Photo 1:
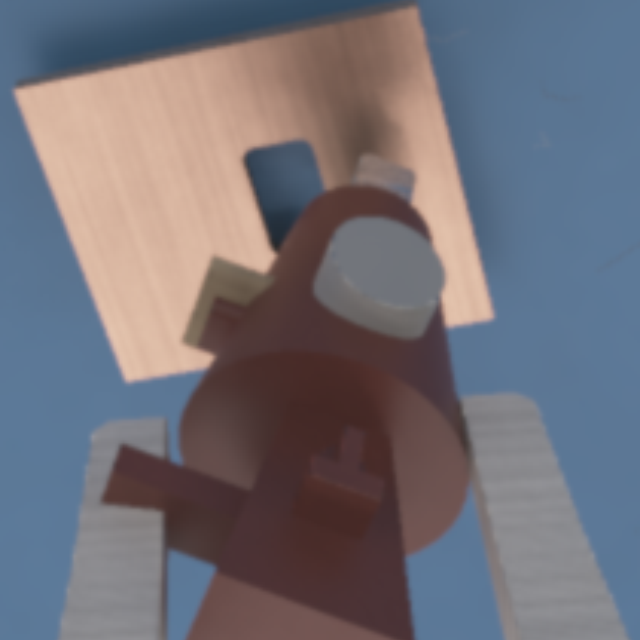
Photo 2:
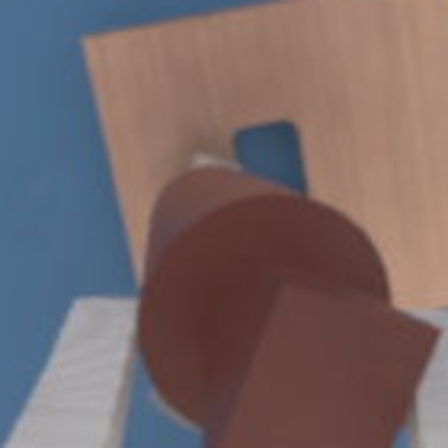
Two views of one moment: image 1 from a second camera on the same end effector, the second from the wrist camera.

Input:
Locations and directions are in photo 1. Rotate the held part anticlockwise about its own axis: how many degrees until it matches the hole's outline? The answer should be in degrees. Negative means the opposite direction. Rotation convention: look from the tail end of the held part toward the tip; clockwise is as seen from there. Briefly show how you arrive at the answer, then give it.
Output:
Across its tip, its midline runs from (346, 195) to (397, 214)
Matched to the hole, that would run from (345, 206) to (398, 202)
So it's rolled about 31° clockwise
Answer: +31
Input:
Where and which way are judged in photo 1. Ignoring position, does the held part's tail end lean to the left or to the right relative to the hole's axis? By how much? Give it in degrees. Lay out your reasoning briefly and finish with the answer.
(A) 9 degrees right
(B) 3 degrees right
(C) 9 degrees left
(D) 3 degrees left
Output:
Tip at (371, 204)
50 mm back along its center line: (289, 619)
If it were straight, that would be at (390, 606)
The difference has a component of 101.0 px to the left
At about 12.95 px/mm, that's 101.0 / 12.95 = 7.8 mm
Its tail end leans asin(7.8 / 50) = 9° that way, so its tip points to the right
Answer: C
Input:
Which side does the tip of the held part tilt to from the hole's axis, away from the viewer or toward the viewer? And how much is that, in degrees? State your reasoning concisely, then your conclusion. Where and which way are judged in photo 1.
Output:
If it were straight, the held part would be seen about 37° from end-on
It's seen about 40° from end-on
Its tail end leans 40 - 37 = 3° away from the viewer, so its tip points toward the viewer
Answer: toward, 3 degrees
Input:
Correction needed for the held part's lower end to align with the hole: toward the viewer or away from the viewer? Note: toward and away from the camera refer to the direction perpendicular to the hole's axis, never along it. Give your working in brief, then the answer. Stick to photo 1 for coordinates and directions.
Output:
Photo 1: tip at (371, 204), hole at (291, 199)
Photo 2: tip at (200, 209), hole at (273, 182)
Let g be the gap along the axis, d the offset away from photo 1's camera, and s the offset to the right in photo 1
s ≈ 8.8 mm
In photo 1 it looks 0.2 mm out along the axis: 0.6 g + 0.8 d - 0.04 s = 0.2
In photo 2 it looks 1.3 mm out along the axis: 0.35 g - 0.91 d - 0.24 s = 1.3
Solving: g = 3.9 mm, d = -2.2 mm
Answer: away
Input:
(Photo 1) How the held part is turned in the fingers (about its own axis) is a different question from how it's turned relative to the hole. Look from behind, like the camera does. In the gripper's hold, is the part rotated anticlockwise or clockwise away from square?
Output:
It's rotated clockwise by 19 degrees.
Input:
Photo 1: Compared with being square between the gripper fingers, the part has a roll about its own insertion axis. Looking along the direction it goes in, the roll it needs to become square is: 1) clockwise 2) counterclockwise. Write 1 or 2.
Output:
2
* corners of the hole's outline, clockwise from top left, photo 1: (238, 150), (309, 136), (342, 246), (273, 259)
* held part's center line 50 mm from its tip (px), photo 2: (305, 384)
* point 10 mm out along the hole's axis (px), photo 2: (280, 212)
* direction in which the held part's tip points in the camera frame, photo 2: [-0.26, -0.40, 0.88]
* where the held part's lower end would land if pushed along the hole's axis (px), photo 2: (199, 198)
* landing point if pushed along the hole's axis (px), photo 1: (370, 182)
